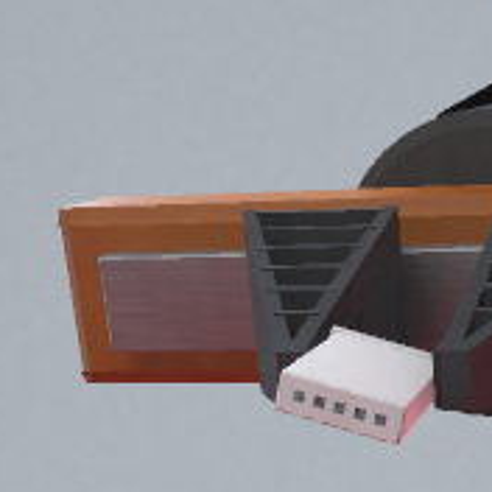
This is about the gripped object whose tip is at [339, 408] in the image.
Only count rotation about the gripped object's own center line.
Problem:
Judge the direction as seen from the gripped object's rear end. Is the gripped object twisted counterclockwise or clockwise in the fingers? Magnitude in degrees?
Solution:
Counterclockwise, 16°
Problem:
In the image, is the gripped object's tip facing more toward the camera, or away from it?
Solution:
Toward
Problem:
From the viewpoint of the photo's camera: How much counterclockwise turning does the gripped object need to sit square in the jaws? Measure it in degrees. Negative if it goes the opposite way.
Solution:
16
